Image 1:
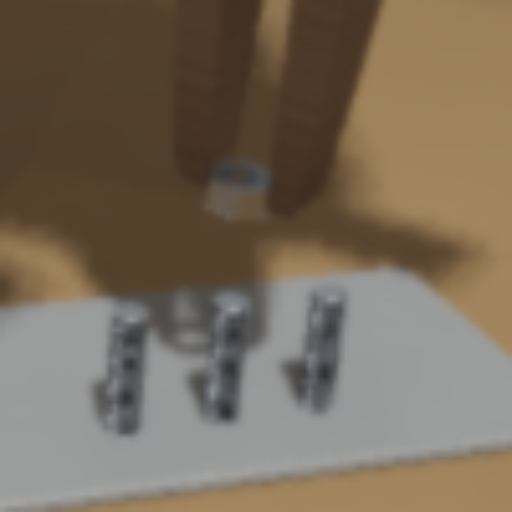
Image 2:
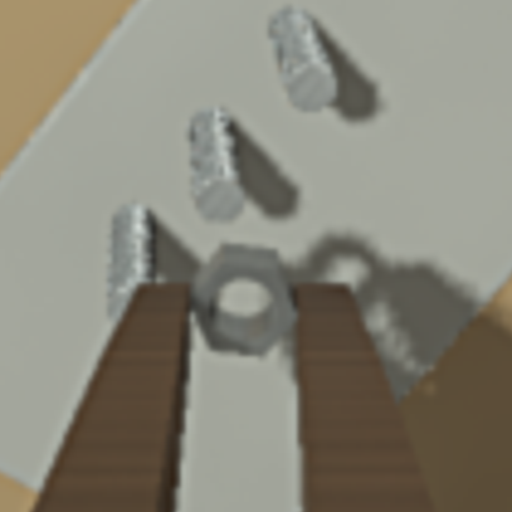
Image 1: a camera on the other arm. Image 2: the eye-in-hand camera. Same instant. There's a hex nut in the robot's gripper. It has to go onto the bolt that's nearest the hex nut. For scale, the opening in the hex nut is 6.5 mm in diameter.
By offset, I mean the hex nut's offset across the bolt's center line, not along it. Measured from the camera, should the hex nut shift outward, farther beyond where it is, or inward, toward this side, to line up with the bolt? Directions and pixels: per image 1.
Inward

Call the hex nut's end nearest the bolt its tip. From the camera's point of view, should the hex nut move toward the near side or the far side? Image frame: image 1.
Toward the near side.
